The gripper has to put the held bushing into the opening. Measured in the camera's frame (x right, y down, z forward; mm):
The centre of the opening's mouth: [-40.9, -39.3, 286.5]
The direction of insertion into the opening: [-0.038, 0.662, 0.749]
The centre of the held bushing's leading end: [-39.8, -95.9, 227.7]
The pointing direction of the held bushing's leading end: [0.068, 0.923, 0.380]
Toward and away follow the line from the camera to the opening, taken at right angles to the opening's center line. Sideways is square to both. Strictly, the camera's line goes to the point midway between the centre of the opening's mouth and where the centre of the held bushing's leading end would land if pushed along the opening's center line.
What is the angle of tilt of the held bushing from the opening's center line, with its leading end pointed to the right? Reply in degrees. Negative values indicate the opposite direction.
1.8
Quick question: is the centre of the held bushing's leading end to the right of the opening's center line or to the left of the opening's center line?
left
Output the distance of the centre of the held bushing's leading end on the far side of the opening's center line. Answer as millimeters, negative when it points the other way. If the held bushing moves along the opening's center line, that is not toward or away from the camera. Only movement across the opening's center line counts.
3.8
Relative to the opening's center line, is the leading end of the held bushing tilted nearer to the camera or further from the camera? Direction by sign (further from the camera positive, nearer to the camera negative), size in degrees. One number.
-26.8
